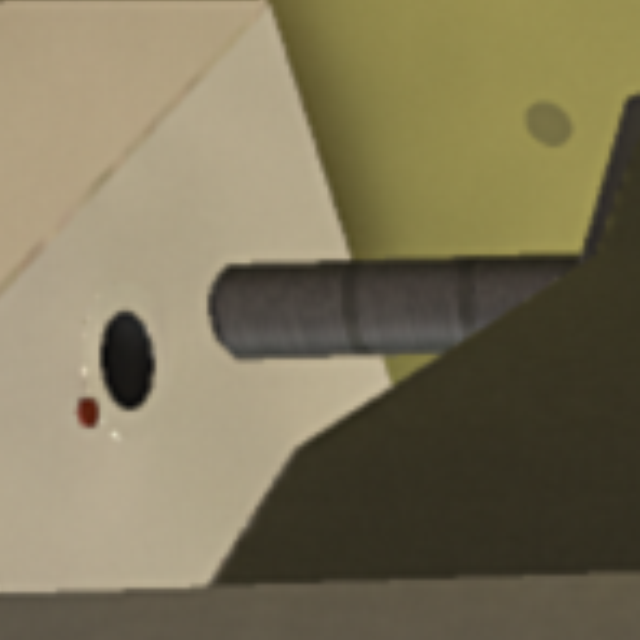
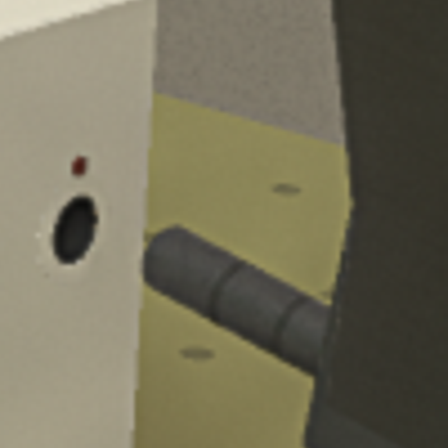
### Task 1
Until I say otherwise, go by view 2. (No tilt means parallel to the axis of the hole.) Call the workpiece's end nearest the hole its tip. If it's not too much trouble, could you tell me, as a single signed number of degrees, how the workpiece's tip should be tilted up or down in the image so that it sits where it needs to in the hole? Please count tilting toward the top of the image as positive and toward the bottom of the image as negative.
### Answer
-9.1°
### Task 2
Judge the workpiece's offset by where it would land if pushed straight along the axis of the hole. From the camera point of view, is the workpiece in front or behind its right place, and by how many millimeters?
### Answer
Behind, 3.3 mm
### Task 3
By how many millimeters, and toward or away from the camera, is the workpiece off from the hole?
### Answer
3.3 mm away from the camera.
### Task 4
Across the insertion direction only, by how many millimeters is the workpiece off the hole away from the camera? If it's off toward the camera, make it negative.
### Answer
+3.3 mm
